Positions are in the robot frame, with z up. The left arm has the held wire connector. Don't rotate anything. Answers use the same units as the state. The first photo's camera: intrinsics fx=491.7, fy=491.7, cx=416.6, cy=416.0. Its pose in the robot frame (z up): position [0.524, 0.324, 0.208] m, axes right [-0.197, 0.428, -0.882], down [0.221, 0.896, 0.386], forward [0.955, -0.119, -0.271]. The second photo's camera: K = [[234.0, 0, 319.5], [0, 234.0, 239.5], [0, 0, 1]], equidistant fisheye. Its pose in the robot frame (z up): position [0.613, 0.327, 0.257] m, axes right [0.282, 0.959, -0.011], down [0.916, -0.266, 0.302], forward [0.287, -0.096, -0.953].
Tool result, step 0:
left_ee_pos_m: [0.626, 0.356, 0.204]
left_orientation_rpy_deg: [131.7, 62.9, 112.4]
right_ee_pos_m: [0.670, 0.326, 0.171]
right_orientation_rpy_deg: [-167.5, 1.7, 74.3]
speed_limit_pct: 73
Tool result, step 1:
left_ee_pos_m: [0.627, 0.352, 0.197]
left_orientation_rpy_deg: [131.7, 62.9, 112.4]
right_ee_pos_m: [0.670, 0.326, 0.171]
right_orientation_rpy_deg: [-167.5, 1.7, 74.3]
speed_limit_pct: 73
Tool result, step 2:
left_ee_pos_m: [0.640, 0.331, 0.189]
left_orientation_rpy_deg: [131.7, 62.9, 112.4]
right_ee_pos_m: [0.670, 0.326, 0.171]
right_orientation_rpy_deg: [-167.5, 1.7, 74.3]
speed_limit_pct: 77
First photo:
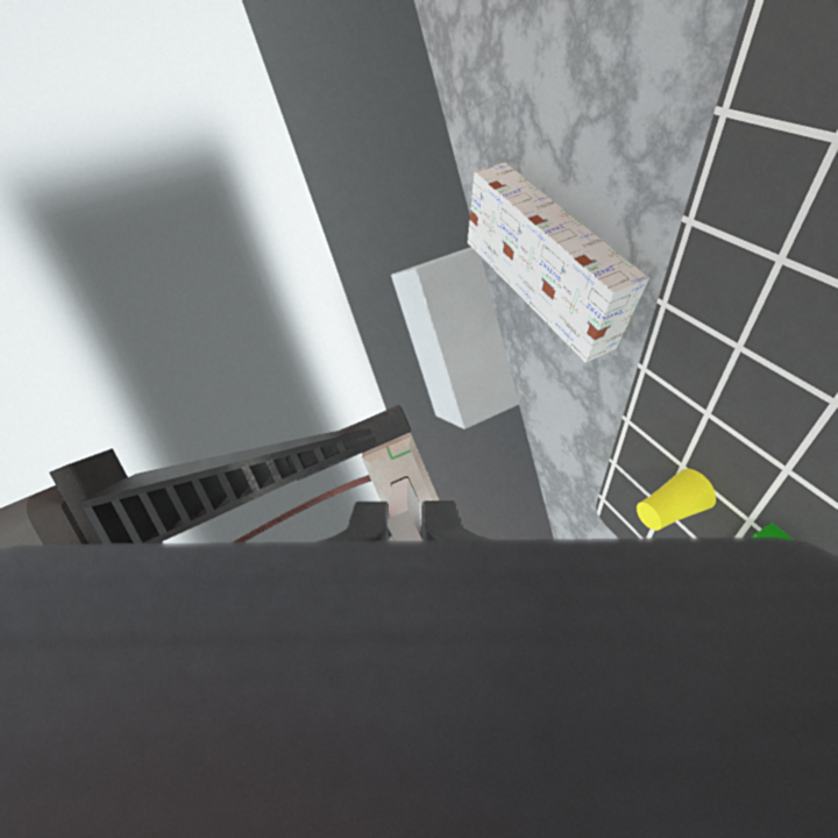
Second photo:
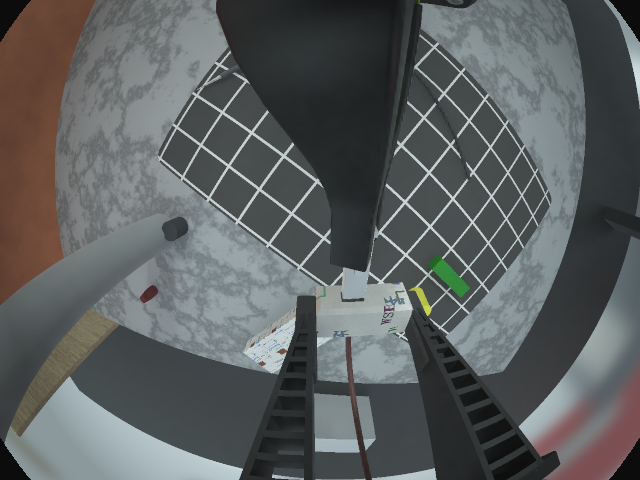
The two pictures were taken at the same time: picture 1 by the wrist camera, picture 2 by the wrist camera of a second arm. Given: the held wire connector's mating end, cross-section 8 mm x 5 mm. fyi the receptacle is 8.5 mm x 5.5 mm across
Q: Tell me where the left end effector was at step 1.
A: [0.627, 0.352, 0.197]
